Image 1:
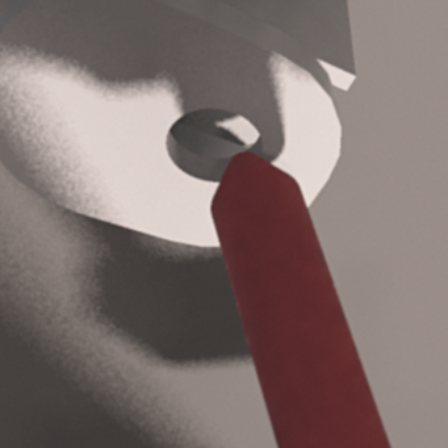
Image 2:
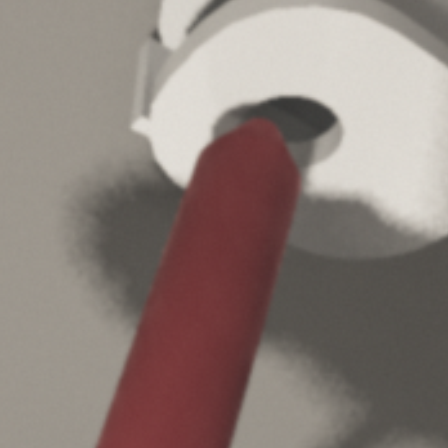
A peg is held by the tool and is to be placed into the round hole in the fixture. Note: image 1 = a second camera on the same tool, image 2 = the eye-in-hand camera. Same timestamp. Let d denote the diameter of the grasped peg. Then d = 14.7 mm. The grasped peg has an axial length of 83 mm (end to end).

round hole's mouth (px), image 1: (214, 147)
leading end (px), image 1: (243, 163)
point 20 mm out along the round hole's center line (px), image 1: (216, 246)
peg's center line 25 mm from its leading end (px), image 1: (282, 283)
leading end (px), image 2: (261, 131)
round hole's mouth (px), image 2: (290, 133)
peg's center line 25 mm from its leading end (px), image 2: (220, 264)
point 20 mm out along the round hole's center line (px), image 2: (292, 239)
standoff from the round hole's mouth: 2 mm
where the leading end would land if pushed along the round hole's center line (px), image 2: (261, 121)
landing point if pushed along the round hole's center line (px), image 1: (243, 154)
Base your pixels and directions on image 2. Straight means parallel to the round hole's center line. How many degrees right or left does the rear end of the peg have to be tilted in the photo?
12° right.
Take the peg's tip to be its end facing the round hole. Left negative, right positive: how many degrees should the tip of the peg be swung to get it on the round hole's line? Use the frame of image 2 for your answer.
-12°
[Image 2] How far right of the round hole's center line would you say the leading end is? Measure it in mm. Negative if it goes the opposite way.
-4
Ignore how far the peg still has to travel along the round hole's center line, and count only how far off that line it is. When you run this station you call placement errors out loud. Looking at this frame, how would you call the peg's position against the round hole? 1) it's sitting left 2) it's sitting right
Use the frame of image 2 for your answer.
1
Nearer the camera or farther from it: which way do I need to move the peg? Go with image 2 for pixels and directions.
Farther from it.
